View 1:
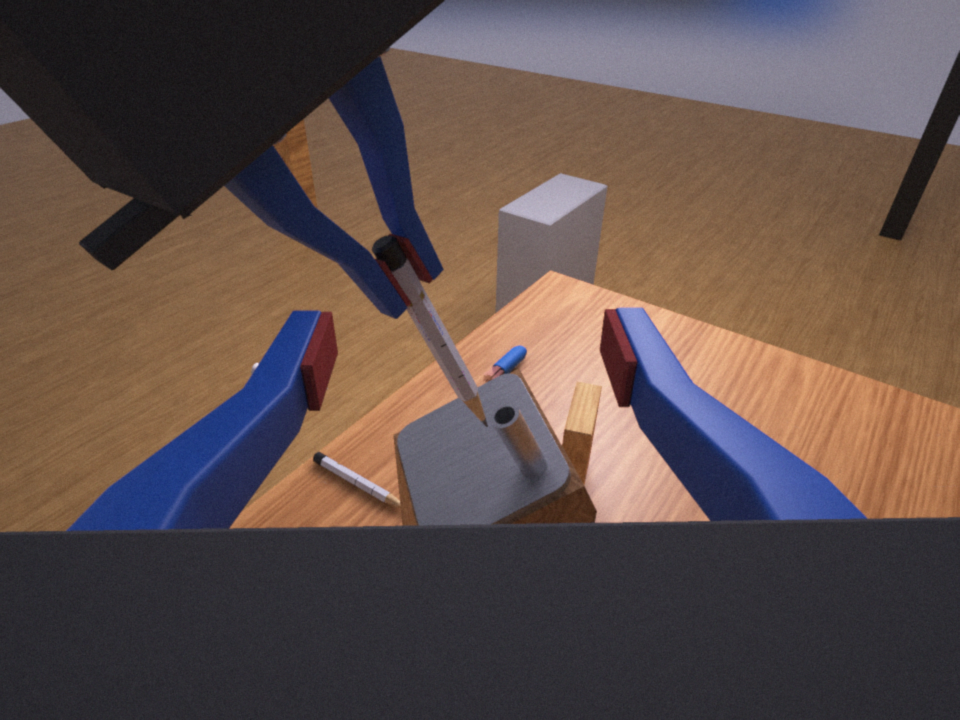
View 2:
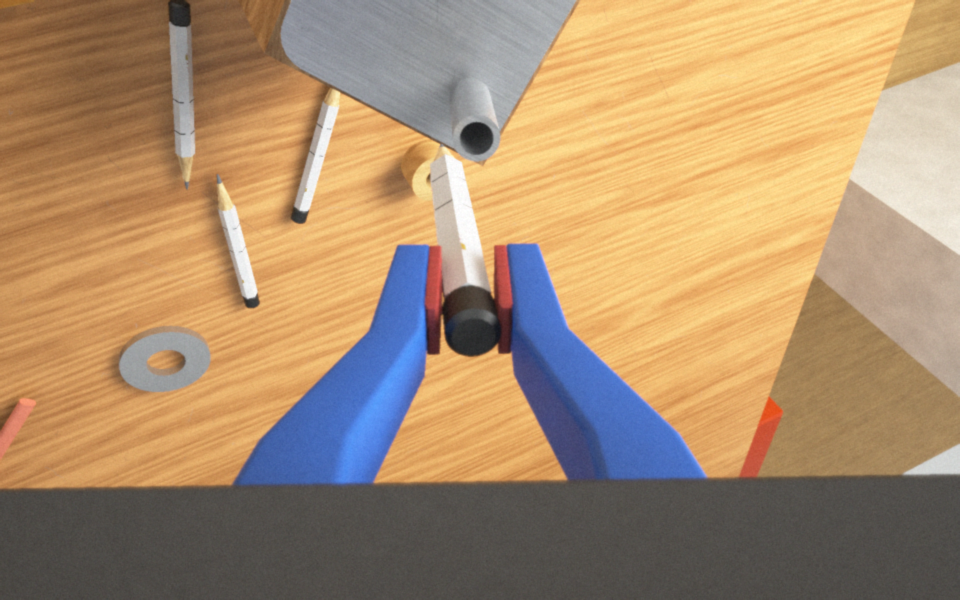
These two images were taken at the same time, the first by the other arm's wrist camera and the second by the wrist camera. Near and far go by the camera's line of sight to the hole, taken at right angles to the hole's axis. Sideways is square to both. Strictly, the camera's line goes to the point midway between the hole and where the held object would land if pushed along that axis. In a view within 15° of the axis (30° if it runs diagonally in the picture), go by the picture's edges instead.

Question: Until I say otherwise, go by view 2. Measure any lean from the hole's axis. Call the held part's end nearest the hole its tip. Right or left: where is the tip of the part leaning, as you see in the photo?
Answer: left
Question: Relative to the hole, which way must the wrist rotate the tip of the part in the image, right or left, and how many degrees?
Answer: Right, 3 degrees
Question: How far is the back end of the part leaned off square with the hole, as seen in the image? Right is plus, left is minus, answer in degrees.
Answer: 3°
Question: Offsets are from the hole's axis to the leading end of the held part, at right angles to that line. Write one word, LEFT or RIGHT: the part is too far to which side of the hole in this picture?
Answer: LEFT
